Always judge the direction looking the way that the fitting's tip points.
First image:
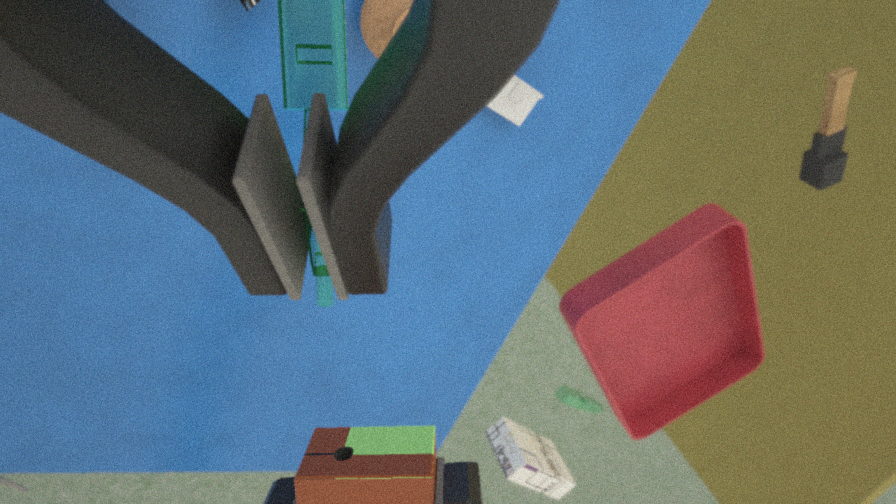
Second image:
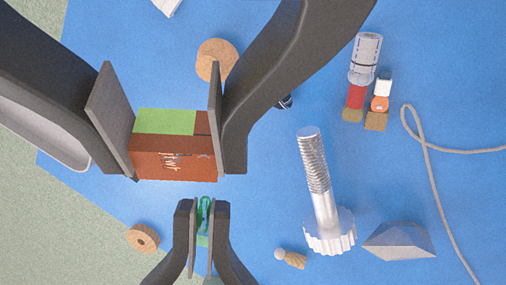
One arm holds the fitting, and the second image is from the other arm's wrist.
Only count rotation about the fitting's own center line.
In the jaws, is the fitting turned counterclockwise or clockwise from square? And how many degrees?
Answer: 12° counterclockwise
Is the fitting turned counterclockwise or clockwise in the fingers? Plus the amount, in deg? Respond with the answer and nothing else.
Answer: 12° counterclockwise
